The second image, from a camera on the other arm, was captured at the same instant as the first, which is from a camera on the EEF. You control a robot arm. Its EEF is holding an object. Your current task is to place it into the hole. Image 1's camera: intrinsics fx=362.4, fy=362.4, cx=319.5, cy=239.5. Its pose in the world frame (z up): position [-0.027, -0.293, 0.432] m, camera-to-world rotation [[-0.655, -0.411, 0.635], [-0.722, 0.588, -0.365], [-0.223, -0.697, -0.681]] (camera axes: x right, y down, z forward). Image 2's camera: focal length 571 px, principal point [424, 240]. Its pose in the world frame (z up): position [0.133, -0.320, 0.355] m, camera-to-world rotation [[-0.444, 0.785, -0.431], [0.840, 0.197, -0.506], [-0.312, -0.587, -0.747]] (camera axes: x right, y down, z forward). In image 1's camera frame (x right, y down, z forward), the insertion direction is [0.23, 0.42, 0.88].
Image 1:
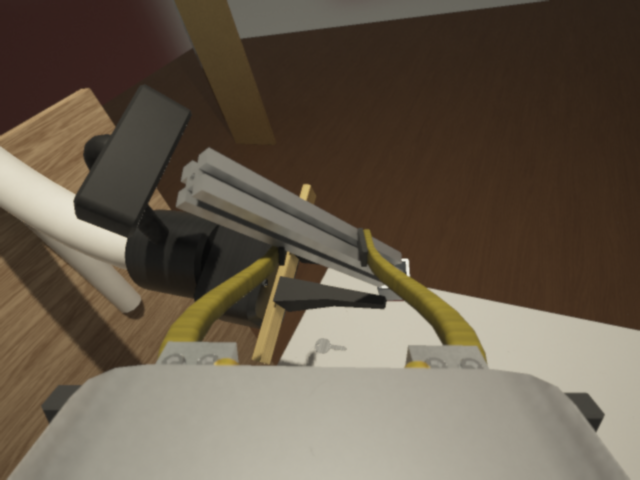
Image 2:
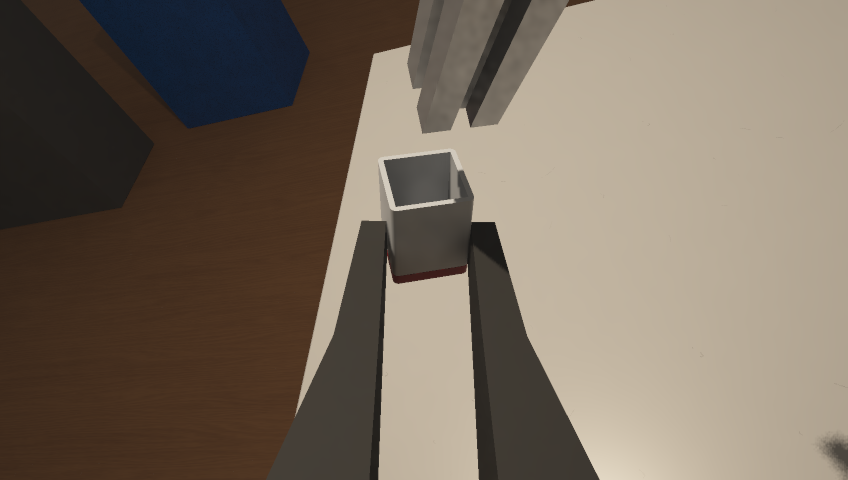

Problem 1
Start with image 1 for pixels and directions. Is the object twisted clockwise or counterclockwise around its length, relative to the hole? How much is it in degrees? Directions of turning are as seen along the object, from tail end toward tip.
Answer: counterclockwise, 1°
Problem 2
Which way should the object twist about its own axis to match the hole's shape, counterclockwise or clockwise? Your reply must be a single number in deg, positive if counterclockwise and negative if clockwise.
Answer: -1
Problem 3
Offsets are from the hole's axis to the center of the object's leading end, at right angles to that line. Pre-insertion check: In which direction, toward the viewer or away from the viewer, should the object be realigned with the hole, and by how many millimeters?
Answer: Away from the viewer, 5 mm
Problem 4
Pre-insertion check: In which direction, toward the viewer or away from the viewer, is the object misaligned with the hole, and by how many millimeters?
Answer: Toward the viewer, 5 mm
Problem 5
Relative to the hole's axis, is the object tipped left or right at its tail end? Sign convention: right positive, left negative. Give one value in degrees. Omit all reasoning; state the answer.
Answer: -29
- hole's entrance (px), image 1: [392, 274]
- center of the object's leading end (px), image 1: [389, 270]
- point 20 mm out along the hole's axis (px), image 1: [390, 261]
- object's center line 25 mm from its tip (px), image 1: [360, 256]
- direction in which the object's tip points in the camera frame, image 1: [0.67, 0.31, 0.67]
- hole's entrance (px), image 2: [424, 178]
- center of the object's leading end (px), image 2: [452, 93]
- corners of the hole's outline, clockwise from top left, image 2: [383, 160], [450, 151], [468, 196], [395, 206]
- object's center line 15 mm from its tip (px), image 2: [468, 48]
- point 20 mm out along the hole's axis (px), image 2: [425, 99]
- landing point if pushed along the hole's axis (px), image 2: [447, 176]
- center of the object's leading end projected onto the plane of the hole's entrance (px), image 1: [392, 283]
